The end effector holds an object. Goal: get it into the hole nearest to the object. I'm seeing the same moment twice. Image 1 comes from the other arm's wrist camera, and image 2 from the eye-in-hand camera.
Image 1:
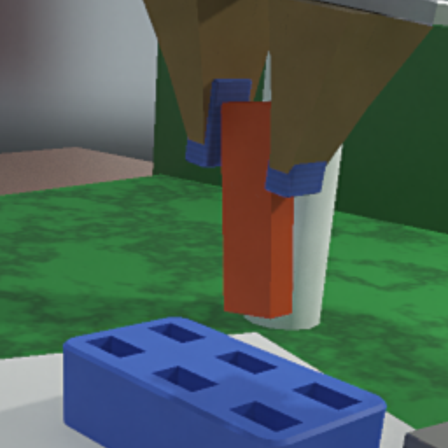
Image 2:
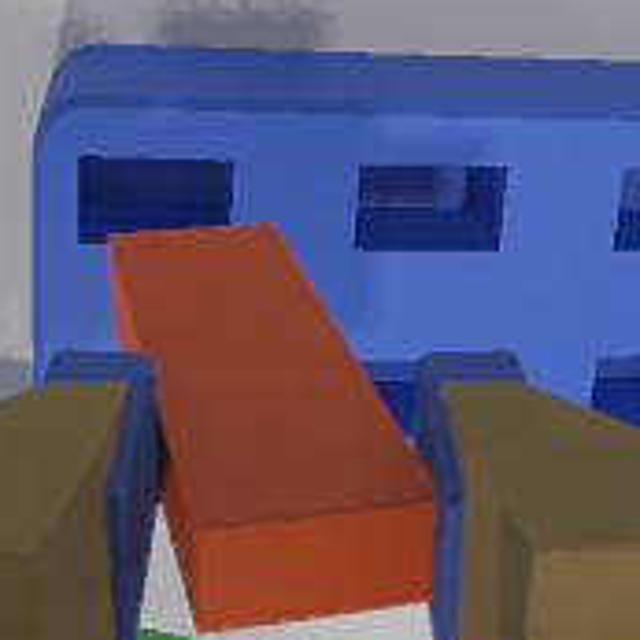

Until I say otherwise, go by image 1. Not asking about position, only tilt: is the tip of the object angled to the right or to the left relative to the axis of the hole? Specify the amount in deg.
Right, 5°
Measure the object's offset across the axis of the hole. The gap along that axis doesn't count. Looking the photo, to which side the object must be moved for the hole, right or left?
Right
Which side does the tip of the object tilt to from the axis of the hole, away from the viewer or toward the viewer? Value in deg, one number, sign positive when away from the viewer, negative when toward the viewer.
-5
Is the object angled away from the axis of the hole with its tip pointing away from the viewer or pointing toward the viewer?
Toward
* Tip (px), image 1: [257, 312]
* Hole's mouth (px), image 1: [265, 415]
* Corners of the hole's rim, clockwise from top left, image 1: [228, 409], [255, 400], [303, 422], [276, 432]
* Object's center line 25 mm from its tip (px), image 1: [257, 239]
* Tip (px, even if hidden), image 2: [190, 269]
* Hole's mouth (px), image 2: [155, 202]
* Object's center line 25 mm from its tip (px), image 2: [225, 352]
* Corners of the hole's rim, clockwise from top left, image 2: [78, 155], [234, 160], [230, 248], [77, 243]
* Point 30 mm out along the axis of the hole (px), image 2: [155, 275]
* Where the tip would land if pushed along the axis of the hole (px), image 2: [184, 175]
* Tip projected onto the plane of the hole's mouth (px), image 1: [248, 414]
